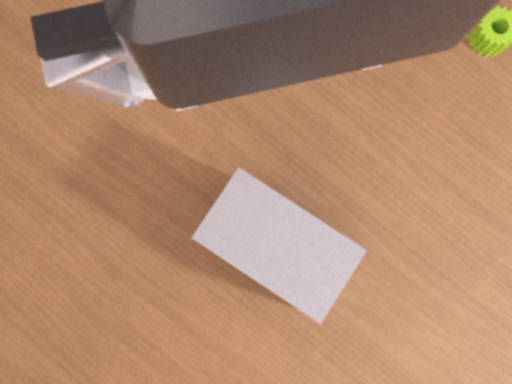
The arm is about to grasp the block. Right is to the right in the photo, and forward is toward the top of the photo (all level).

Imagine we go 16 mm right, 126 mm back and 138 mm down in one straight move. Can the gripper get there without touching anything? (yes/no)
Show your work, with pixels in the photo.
Path of the gripper's tip: (276, 73) to (294, 355)
Height above the table: 212 mm to 74 mm
Nothing is in the way.
Answer: yes
